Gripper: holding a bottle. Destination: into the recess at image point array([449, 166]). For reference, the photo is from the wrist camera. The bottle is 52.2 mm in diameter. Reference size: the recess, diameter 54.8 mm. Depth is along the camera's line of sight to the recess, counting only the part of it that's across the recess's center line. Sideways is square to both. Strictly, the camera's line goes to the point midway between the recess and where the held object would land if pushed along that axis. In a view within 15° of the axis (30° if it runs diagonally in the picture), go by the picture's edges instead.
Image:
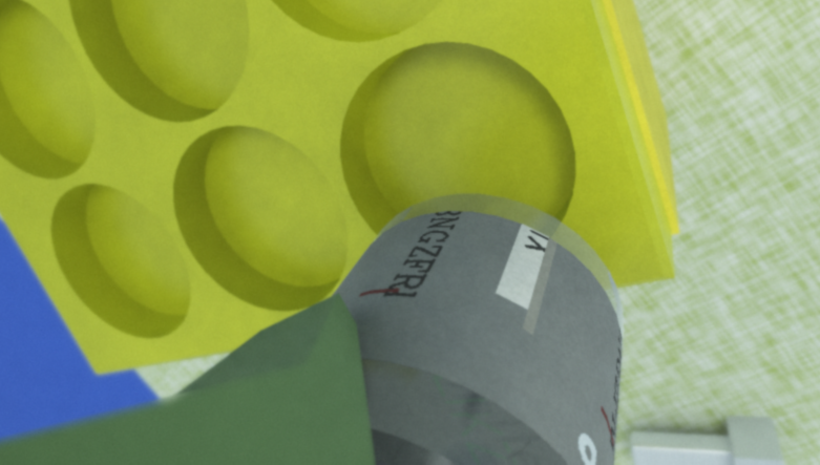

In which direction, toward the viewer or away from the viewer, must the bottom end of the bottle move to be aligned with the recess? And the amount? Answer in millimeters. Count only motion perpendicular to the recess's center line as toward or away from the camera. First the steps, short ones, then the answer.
Leading end at [486, 304], recess at [449, 166]
Gap along the axis ≈ 20.5 mm
Pushed straight in, it lands at [506, 258]
Its miss has a component of 49.3 px away from the viewer
Scale that way ≈ 3.9 px/mm
Offset = 49.3 / 3.9 = 12.6 mm
Final answer: 12.6 mm toward

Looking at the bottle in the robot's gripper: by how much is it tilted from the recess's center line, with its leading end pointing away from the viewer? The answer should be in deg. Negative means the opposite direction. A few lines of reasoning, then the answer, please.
Leading end at [486, 304]
30 mm back along its center line: [443, 414]
If it were straight, that would be at [444, 401]
The difference has a component of 11.6 px away from the viewer
At about 4.58 px/mm, that's 11.6 / 4.58 = 2.5 mm
Its back end leans asin(2.5 / 30) = 5° that way, so its leading end points toward the viewer
Final answer: -5

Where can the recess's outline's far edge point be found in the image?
[401, 254]

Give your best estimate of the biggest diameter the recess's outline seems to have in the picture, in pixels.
244

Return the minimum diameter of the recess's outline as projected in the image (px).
222

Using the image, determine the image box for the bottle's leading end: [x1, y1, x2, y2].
[377, 199, 611, 394]

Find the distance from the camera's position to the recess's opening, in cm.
13.6 cm

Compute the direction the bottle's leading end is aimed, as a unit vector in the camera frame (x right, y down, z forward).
[0.36, -0.47, 0.81]
